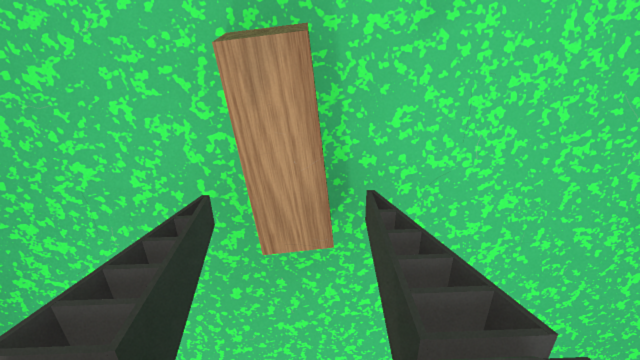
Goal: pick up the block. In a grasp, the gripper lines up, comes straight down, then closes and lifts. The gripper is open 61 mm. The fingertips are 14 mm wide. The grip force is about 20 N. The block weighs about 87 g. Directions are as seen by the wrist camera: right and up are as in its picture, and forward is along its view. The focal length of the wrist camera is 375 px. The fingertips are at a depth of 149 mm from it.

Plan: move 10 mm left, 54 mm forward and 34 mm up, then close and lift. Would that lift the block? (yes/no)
yes

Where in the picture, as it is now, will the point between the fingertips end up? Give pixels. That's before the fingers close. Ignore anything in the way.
(279, 138)

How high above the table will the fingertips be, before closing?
10 mm

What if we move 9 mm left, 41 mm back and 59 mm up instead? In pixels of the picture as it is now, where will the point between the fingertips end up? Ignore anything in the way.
(246, 14)

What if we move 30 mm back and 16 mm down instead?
(280, 265)

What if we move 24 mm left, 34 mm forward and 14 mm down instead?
(244, 230)

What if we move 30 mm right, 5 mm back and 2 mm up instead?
(367, 204)

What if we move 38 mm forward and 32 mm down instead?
(295, 266)

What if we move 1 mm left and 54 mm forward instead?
(295, 200)

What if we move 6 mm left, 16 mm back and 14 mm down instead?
(268, 249)

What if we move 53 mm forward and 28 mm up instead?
(297, 148)
